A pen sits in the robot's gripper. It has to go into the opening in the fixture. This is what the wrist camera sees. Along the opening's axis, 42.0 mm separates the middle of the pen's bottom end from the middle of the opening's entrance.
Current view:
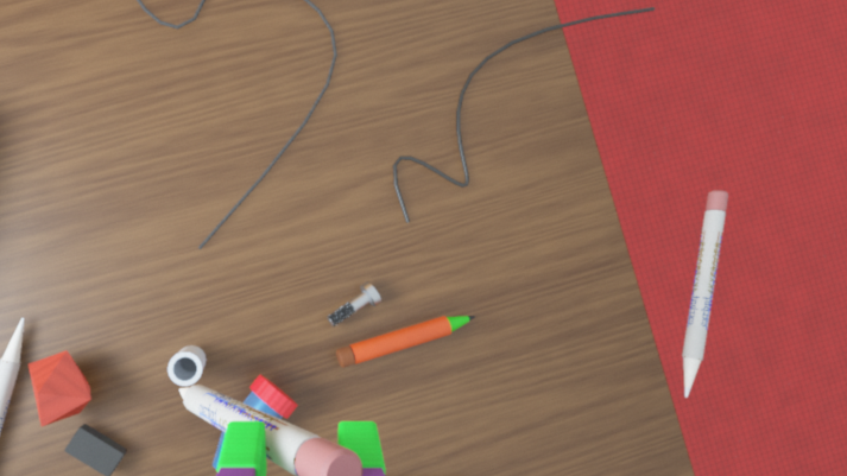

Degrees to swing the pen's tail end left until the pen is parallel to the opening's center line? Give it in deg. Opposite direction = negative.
+19
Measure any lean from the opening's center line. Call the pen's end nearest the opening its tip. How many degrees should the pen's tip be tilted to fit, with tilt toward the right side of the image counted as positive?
19°
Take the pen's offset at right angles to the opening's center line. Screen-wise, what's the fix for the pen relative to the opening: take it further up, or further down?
Take it further up on the screen.
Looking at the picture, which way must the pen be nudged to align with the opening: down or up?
Up
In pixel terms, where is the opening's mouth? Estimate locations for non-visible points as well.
[185, 368]
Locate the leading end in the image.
[180, 389]
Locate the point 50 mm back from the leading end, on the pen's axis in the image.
[217, 408]
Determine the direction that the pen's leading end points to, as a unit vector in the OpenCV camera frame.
[-0.42, 0.04, 0.90]
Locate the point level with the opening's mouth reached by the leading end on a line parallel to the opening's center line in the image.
[187, 377]
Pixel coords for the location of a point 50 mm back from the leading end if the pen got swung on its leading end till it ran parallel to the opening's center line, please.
[167, 411]
